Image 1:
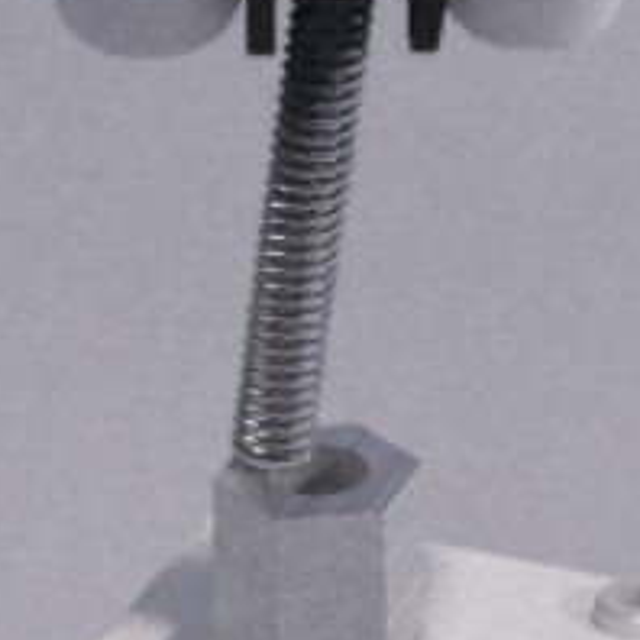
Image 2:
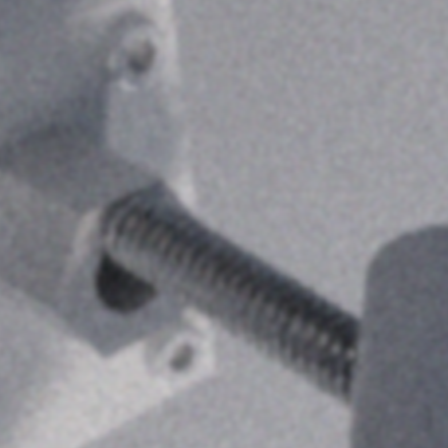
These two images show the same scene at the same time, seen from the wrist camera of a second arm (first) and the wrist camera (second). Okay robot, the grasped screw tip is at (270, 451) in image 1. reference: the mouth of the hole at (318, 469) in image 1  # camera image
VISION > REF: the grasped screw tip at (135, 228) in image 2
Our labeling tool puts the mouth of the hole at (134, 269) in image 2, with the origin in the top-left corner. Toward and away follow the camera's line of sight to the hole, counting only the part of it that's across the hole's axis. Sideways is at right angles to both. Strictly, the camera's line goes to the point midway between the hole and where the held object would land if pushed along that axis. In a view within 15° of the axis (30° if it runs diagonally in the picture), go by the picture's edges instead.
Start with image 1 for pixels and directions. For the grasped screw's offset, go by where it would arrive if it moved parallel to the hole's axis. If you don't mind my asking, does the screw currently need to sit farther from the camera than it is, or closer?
closer
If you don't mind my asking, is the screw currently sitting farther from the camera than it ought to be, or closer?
farther
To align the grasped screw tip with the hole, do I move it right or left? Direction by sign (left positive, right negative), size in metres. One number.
-0.0034
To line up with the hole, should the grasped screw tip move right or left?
right
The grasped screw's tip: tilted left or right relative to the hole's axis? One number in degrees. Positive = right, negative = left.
-8
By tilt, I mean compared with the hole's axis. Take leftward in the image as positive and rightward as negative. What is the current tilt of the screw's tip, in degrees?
8°
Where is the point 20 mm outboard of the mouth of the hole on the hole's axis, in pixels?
(315, 203)
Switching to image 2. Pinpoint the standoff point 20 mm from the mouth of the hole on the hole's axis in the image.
(310, 369)
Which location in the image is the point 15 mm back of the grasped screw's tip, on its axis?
(277, 315)
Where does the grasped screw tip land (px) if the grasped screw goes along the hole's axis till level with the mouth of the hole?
(131, 225)
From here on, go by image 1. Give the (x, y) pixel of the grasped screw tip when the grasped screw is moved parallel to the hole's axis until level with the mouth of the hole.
(270, 458)
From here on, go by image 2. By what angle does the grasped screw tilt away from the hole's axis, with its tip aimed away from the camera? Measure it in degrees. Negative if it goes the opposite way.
-8
